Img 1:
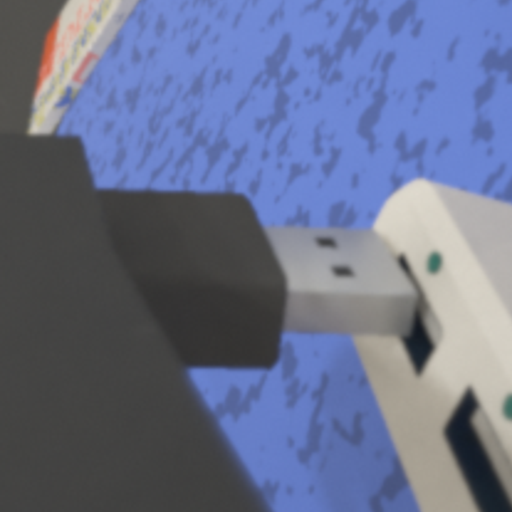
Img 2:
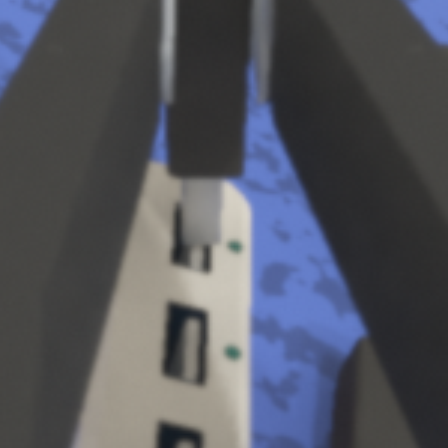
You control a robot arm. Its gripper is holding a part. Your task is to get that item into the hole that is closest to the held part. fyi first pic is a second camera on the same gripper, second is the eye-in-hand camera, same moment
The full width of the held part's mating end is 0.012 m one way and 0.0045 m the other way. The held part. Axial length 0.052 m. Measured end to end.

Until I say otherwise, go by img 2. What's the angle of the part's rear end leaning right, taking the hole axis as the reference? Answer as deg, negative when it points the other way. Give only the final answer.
-14
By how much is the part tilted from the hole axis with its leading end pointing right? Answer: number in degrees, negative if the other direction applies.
14
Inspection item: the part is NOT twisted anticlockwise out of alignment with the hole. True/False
False
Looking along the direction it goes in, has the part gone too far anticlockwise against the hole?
Yes
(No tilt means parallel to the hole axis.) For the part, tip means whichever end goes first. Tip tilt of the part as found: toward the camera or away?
As found, the tip is tilted 5° away from the camera.
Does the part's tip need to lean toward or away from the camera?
It needs to lean toward the camera.
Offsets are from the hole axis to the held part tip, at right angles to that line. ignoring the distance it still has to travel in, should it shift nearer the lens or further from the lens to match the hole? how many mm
nearer the lens, 4 mm
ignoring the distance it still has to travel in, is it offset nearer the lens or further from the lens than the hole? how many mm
further from the lens, 4 mm
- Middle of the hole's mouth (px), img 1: [410, 312]
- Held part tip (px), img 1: [393, 280]
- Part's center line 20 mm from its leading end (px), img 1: [173, 273]
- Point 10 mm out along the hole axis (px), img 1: [304, 283]
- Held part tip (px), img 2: [199, 214]
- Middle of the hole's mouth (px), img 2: [192, 236]
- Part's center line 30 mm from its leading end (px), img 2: [206, 9]
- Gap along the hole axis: 1 mm
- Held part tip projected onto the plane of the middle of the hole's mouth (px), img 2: [198, 218]
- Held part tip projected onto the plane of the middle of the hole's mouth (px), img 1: [400, 282]
